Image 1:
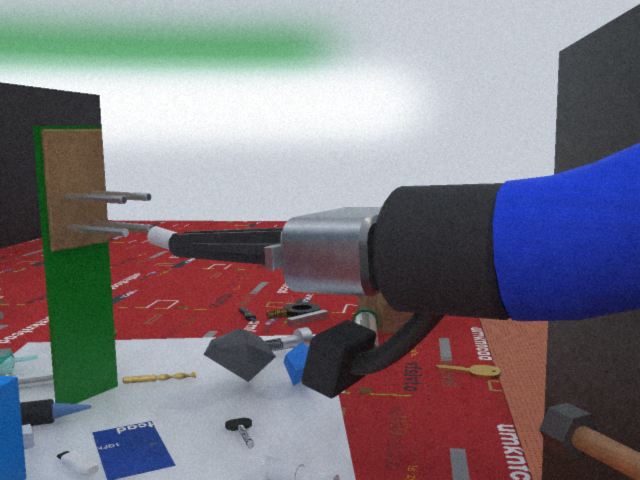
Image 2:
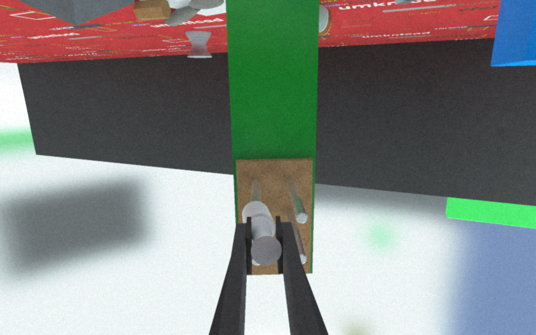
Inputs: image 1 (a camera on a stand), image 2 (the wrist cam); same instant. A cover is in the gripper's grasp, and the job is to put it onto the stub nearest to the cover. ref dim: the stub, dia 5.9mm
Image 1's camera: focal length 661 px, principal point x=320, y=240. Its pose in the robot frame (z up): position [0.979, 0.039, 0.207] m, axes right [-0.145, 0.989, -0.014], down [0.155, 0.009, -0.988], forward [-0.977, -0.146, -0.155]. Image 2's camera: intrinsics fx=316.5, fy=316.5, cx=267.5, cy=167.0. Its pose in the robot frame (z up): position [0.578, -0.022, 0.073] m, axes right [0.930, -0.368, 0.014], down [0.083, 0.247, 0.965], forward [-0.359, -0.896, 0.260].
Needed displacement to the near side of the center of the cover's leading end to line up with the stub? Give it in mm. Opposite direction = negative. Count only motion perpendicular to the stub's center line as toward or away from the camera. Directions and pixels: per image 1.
0.9
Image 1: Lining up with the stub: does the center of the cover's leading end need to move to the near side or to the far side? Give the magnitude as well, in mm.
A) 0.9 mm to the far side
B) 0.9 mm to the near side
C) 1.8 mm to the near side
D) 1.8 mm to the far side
B
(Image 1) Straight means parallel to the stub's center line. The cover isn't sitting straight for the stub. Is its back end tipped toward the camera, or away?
Toward
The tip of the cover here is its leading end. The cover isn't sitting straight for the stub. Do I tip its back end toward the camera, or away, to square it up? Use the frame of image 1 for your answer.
Away
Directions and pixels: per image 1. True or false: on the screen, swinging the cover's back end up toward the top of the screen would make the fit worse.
False
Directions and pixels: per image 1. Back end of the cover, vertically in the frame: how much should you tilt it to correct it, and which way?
8°, up
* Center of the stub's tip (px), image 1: x=150, y=228
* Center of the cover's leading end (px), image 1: x=154, y=235
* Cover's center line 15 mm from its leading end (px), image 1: x=168, y=239
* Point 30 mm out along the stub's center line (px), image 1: x=180, y=231
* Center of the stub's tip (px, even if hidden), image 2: x=255, y=219
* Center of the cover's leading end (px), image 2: x=255, y=214
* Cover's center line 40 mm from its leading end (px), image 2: x=264, y=243
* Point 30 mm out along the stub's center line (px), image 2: x=255, y=249
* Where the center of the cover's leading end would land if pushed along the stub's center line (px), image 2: x=255, y=211
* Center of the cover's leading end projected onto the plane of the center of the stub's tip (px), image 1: x=151, y=234
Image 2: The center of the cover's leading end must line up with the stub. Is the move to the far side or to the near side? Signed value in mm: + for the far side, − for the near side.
4.6
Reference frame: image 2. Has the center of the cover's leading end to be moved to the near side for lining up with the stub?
No
